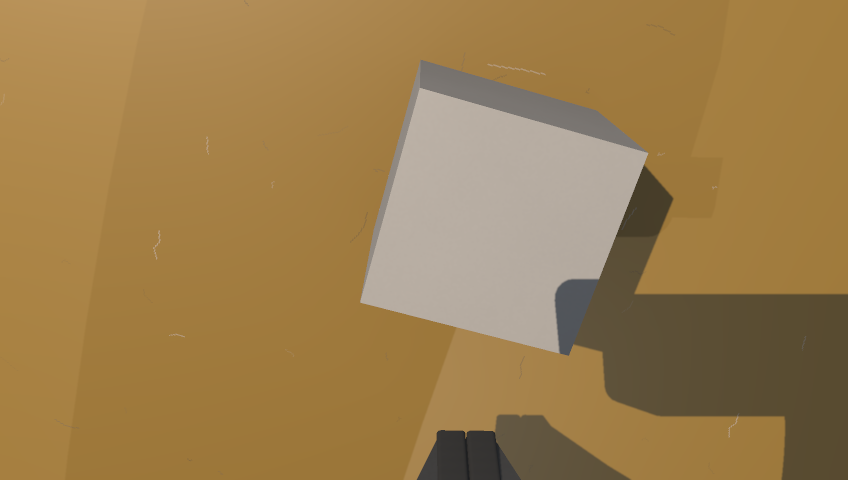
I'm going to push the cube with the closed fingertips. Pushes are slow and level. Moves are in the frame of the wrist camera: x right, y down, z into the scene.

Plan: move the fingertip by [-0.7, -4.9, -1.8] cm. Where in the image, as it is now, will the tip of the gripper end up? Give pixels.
[431, 199]

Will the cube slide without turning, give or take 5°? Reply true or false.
false

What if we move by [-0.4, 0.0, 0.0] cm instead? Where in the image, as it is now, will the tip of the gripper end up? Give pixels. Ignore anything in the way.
[445, 444]
